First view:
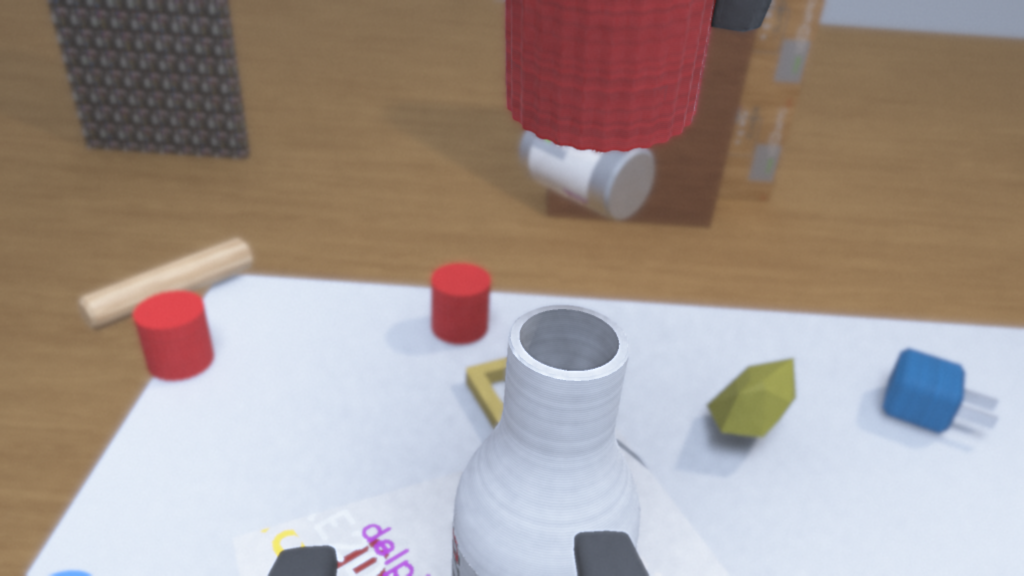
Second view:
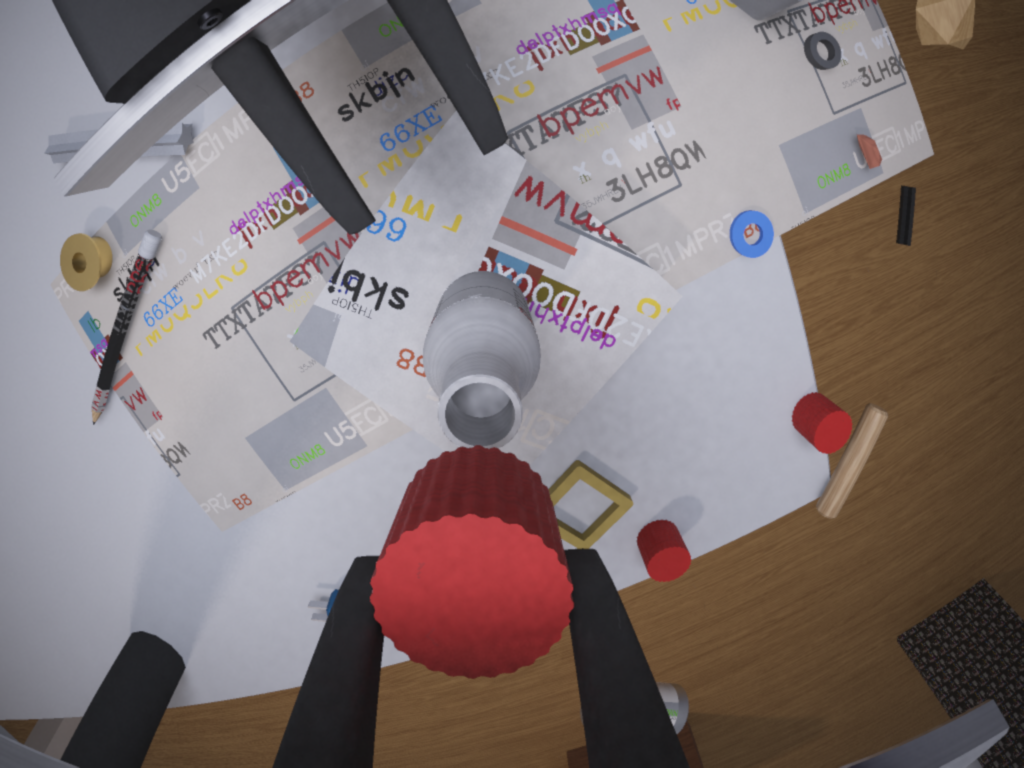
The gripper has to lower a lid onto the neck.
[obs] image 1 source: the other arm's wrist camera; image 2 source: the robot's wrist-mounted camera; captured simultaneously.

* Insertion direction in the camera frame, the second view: [-0.04, -0.36, 0.93]
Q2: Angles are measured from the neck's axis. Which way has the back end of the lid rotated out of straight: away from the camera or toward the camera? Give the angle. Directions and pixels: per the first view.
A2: Toward the camera, 10°
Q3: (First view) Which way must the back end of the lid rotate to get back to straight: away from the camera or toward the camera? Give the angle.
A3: Away from the camera, 10°
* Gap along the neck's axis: 45.7 mm
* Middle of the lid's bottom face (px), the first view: (600, 99)
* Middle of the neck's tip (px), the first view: (569, 338)
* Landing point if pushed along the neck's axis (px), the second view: (480, 415)
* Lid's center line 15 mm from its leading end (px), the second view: (474, 556)
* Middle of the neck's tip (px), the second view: (480, 415)
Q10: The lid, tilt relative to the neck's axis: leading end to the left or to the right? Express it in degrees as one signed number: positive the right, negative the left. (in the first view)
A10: 2
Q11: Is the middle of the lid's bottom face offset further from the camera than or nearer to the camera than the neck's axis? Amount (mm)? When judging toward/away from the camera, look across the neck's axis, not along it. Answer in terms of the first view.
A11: 0.0 mm
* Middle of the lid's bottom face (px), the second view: (477, 517)
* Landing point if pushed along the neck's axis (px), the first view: (569, 338)
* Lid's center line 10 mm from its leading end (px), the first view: (605, 36)
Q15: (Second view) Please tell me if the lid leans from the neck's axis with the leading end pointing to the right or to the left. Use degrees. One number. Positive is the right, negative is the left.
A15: 1
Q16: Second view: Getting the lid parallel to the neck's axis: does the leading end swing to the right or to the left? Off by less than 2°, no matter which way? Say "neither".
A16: neither
